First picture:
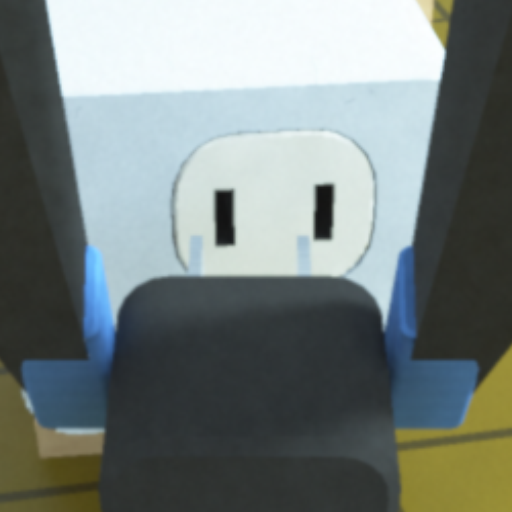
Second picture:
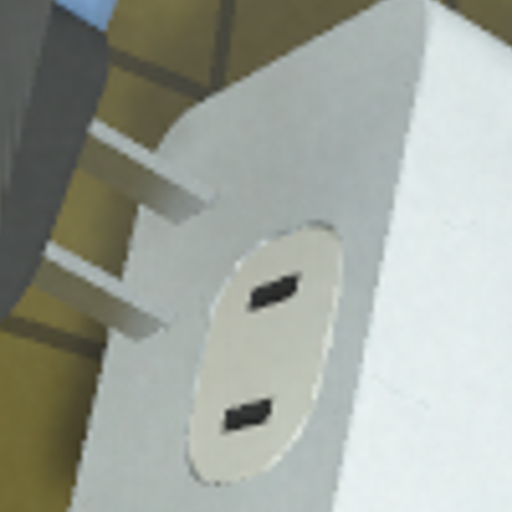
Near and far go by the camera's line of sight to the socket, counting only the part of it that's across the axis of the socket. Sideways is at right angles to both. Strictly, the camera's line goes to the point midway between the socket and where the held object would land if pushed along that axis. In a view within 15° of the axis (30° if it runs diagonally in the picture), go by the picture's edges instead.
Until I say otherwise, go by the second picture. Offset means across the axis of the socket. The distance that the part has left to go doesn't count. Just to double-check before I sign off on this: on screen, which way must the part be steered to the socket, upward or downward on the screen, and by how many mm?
Downward, 4.0 mm
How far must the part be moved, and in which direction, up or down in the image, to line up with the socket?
4.0 mm down
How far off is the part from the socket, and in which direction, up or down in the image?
4.0 mm up
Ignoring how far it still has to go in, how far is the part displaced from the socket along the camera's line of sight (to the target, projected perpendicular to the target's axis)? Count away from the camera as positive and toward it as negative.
+1.9 mm
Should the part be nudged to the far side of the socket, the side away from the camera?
No
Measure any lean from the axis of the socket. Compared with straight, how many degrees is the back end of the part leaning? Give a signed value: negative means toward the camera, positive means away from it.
+7°
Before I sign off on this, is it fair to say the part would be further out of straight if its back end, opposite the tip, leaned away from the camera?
Yes
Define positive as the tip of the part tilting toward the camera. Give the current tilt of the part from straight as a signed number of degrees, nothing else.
7
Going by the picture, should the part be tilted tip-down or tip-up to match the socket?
tip-up
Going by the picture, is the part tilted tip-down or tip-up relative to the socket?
tip-down
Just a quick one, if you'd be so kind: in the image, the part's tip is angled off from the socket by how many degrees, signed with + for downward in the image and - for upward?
+4°
